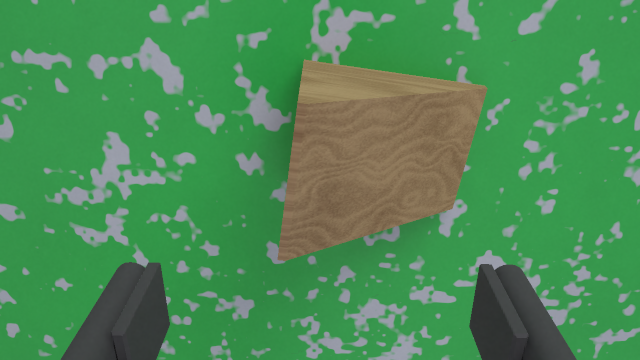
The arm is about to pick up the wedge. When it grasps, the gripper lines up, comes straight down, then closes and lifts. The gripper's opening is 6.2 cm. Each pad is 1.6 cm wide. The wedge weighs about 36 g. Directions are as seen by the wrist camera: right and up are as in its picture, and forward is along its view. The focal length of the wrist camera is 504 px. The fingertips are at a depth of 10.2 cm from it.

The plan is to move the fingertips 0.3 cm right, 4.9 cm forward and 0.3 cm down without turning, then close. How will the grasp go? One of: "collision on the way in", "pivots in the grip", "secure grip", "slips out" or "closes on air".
closes on air

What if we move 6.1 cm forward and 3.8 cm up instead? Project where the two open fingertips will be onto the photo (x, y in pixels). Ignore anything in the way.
(223, 134) and (415, 135)

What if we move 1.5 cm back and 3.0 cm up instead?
(140, 141) and (499, 143)

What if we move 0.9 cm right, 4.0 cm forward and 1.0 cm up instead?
(239, 225) and (460, 226)

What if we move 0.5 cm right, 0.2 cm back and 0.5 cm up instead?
(186, 273) and (501, 274)
